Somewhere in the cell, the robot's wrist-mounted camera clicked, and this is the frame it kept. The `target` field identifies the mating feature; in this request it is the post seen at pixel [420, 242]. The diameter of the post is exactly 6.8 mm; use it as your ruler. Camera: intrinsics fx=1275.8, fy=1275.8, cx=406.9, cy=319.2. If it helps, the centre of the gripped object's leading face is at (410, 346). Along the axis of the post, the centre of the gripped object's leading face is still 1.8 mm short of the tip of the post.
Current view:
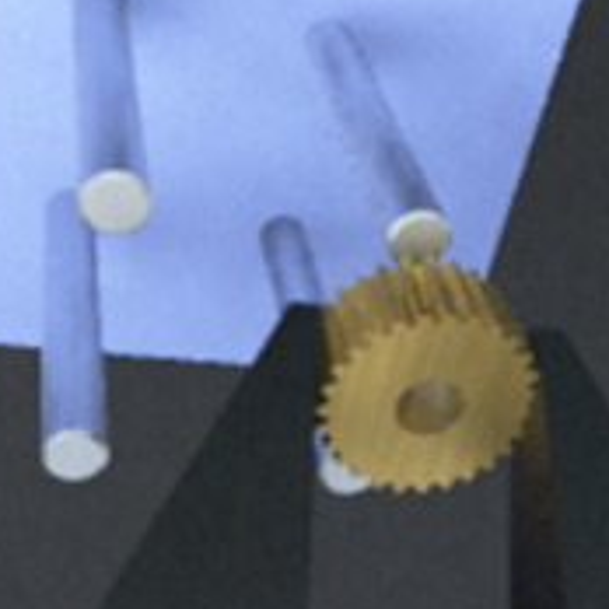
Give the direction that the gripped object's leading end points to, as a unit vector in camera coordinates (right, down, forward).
[-0.19, -0.57, 0.80]
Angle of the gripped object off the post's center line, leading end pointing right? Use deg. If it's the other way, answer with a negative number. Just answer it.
+2.3
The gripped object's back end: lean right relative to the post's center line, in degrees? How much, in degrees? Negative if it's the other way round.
-2.3
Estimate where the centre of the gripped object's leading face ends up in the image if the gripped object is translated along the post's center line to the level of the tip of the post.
(406, 336)
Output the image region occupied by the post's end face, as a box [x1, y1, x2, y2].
[392, 217, 448, 267]
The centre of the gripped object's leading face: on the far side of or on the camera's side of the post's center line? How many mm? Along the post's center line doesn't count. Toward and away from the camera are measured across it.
far side, 10 mm
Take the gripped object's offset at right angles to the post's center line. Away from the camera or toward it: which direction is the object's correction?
Toward the camera.
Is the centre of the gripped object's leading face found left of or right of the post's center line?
left
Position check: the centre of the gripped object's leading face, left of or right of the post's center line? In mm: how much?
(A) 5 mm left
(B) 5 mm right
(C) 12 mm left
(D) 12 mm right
A
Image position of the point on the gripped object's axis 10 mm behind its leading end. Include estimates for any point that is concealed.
(429, 406)
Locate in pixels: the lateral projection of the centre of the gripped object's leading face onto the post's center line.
(424, 252)
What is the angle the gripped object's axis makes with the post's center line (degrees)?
2.3°
